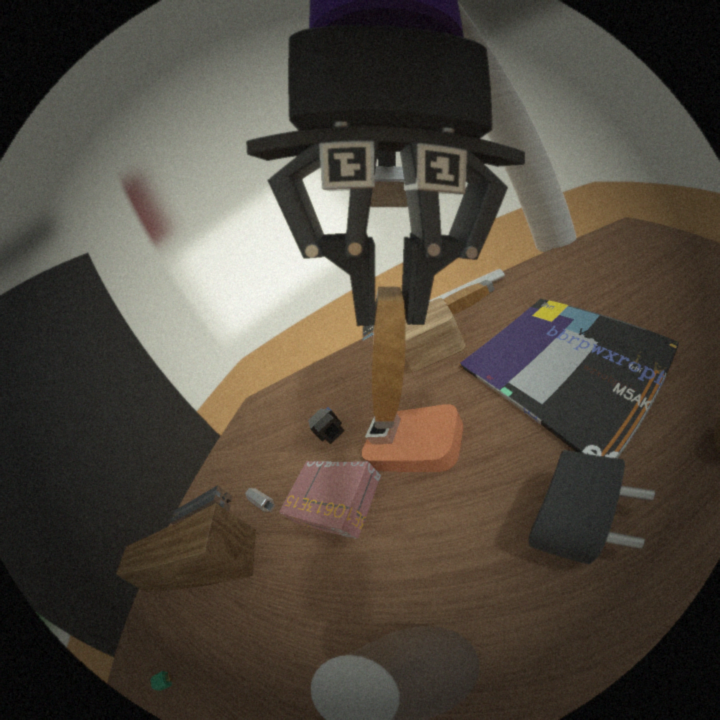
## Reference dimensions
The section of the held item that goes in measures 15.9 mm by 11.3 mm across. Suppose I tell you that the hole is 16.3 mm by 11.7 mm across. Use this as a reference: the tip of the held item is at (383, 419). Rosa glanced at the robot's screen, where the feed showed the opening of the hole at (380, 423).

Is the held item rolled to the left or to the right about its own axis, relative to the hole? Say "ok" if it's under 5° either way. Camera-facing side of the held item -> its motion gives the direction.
right
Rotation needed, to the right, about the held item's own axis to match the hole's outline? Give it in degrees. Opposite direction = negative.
-19
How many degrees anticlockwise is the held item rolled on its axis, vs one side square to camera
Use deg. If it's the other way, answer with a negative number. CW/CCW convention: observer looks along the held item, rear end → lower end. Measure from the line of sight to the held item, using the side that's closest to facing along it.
3
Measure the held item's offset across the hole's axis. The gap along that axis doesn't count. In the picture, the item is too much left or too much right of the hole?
Too much right
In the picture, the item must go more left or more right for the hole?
More left
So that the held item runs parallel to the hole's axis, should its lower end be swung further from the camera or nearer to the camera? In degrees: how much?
nearer, 20°
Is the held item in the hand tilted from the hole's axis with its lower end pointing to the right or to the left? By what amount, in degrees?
left, 24°
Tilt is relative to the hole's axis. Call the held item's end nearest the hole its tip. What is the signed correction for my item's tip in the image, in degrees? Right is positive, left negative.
24°
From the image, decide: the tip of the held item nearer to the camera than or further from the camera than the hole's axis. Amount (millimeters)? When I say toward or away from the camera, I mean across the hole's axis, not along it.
nearer, 6.3 mm
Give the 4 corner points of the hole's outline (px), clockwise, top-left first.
(377, 415), (392, 413), (384, 433), (368, 434)
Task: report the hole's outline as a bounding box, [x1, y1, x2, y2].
[368, 413, 392, 434]
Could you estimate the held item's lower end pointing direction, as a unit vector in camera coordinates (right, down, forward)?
[0.02, 0.80, 0.60]
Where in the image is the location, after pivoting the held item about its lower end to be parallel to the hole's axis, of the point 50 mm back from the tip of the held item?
(337, 355)
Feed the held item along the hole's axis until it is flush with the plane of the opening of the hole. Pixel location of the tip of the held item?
(388, 425)
